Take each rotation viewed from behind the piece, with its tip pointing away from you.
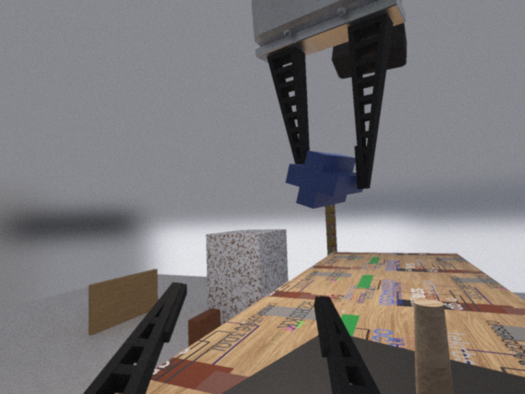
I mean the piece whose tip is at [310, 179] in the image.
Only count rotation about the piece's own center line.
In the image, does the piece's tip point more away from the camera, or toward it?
Toward
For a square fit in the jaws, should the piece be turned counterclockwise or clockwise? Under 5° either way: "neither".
Clockwise
